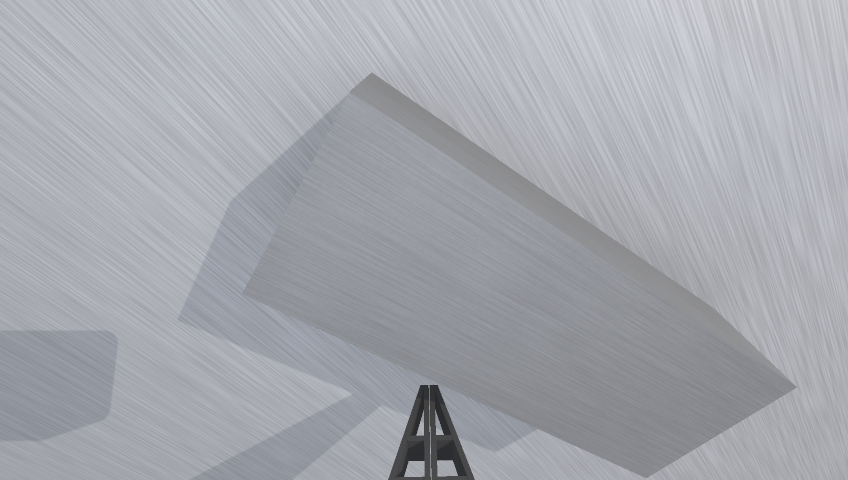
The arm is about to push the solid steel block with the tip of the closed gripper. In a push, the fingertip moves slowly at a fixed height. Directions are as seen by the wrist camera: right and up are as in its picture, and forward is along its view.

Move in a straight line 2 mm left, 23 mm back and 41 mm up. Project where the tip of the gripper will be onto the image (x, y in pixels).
(424, 277)

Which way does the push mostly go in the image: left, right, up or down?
up

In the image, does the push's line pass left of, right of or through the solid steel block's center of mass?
Left of it

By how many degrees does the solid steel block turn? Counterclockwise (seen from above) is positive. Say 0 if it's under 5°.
-19

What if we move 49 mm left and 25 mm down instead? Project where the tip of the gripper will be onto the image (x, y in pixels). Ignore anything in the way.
(282, 469)
